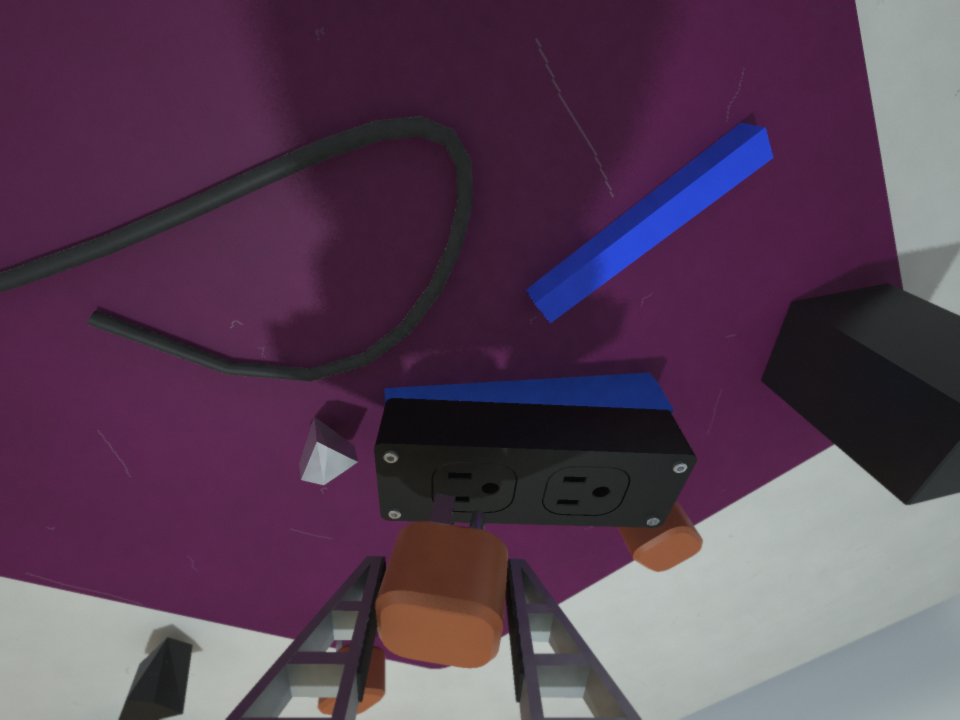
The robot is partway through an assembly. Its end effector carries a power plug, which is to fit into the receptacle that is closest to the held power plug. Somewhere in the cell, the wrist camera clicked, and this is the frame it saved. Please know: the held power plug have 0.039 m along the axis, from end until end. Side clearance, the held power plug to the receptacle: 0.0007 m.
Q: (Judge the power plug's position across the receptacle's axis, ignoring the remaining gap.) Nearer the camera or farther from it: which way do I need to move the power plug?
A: Farther from it.

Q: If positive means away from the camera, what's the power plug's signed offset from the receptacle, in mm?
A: -3.8 mm

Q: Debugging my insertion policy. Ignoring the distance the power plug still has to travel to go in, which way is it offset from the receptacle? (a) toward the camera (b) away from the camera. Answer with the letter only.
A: a

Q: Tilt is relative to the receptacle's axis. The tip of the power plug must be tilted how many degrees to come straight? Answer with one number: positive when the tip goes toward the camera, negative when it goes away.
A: +4°

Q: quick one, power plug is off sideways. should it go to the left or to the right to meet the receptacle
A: to the right

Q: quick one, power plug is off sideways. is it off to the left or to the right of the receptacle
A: to the left

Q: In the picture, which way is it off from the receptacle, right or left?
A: left

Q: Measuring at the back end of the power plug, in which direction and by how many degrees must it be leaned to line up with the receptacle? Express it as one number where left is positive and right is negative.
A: -8°
